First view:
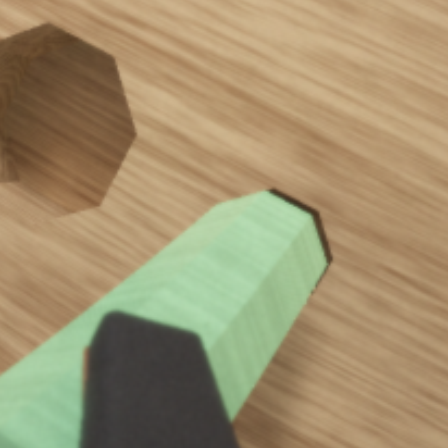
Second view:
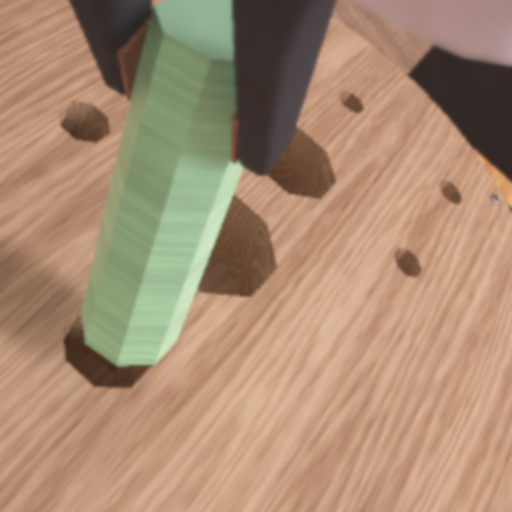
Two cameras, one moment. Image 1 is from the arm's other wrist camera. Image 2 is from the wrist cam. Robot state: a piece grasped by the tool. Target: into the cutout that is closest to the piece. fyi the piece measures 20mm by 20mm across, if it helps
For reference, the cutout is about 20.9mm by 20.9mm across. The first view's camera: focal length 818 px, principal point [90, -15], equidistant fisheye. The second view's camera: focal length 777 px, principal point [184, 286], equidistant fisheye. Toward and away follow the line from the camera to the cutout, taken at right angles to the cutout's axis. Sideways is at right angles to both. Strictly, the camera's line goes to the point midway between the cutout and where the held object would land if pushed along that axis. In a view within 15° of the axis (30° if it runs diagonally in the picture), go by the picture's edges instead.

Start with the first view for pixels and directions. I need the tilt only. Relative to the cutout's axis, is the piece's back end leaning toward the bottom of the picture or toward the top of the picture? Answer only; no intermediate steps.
down

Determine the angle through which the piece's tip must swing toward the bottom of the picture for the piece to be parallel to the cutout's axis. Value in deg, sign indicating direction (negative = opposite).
11

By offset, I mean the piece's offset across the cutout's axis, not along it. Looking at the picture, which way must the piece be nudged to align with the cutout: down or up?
Down

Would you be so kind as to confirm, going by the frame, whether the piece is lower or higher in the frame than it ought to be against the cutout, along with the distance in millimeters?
Higher, 1.1 mm

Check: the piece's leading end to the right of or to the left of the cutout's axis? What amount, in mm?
right, 0.4 mm
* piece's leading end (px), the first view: [260, 255]
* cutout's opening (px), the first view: [267, 252]
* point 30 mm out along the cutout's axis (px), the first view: [236, 284]
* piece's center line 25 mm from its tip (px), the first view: [208, 316]
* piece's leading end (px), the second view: [128, 326]
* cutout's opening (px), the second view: [107, 345]
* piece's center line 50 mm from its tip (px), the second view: [183, 147]
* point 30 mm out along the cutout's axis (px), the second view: [157, 278]
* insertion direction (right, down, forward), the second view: [-0.41, 0.50, 0.77]
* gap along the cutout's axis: 10.6 mm
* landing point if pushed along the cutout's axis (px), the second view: [112, 348]
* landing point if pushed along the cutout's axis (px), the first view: [269, 246]
